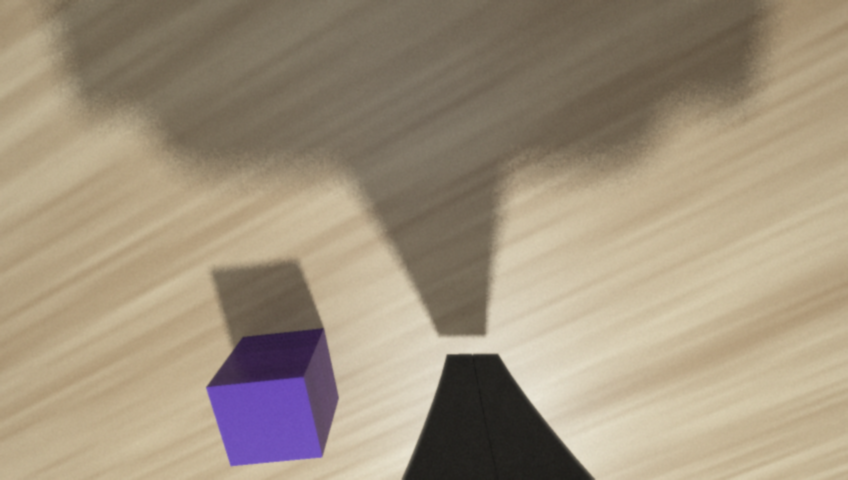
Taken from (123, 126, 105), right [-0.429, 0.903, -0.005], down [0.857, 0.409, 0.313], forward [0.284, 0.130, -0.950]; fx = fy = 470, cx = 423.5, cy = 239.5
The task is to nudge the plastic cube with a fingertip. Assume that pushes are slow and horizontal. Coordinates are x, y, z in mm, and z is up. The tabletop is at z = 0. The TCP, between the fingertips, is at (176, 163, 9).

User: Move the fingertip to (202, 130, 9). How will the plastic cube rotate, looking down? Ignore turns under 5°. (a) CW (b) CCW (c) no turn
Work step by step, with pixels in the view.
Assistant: The push goes from (471, 369) to (301, 400).
In the view, it goes mostly left.
The center of mass is at (280, 393). Projected to the push's height, it's at (281, 389).
The push's line passes below the center of mass.
Pushing left, below the center of mass, turns it clockwise.
Answer: a
